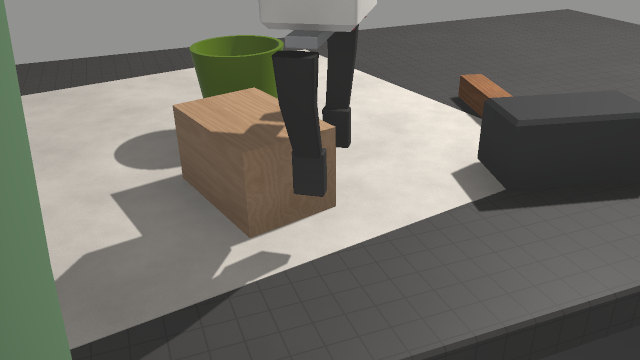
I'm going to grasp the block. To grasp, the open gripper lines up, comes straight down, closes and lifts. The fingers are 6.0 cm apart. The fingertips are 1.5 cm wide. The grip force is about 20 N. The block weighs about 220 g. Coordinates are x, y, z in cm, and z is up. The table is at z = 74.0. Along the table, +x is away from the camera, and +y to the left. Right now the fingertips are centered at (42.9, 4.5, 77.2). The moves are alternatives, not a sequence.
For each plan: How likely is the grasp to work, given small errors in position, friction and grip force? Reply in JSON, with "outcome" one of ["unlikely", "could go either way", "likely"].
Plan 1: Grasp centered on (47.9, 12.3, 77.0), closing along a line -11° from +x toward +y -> {"outcome": "unlikely"}
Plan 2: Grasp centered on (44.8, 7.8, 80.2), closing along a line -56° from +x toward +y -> {"outcome": "unlikely"}
